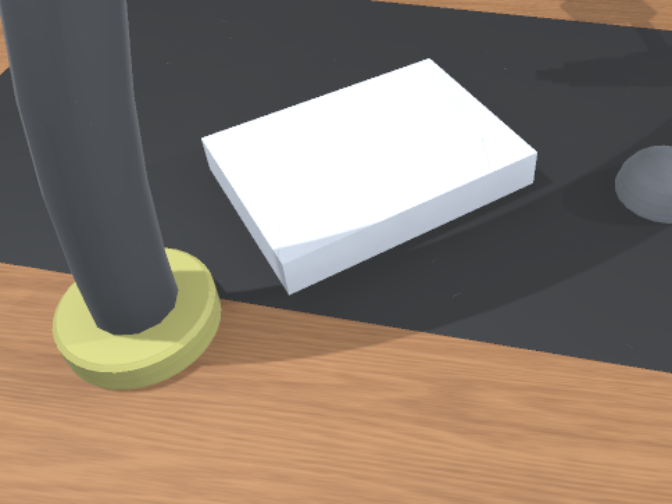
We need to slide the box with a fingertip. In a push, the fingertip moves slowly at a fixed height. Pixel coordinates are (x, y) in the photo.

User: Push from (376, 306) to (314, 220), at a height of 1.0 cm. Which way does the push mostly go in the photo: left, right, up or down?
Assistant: up

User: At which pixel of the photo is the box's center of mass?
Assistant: (368, 160)

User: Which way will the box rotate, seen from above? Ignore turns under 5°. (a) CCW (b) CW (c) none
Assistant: b
